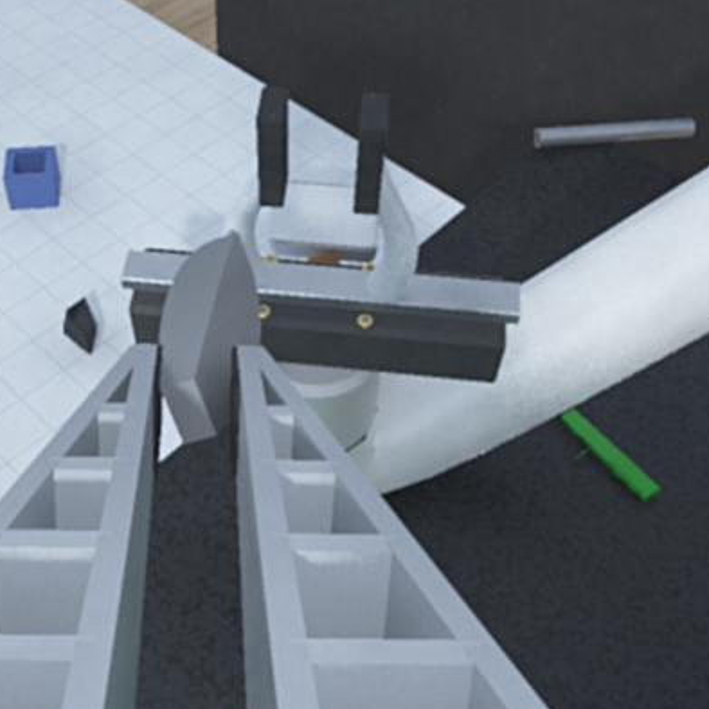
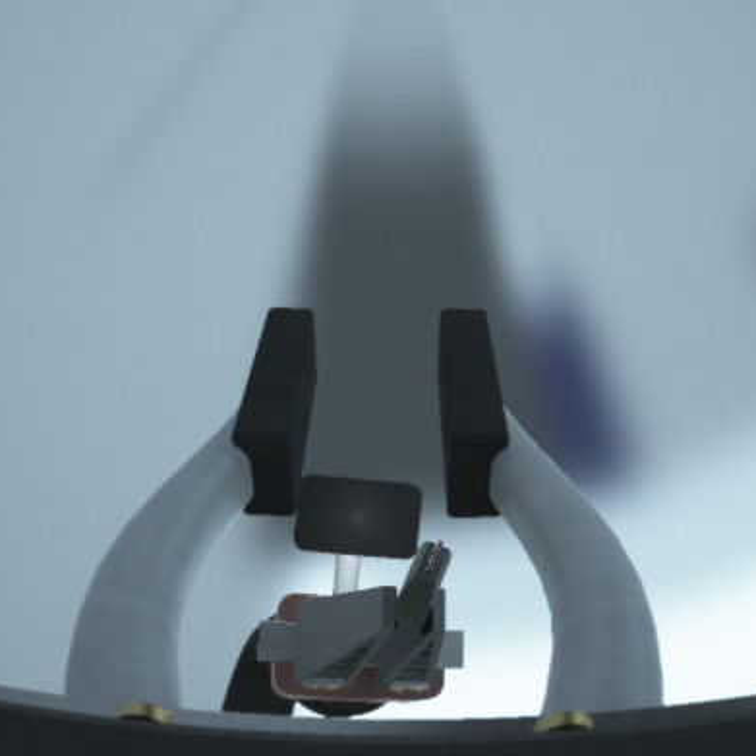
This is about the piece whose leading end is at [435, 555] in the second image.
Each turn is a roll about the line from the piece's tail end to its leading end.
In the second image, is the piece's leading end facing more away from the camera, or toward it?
toward
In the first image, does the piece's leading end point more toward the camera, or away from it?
away
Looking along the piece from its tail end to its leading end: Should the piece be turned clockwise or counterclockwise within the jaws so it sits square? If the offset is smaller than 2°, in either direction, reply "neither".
clockwise
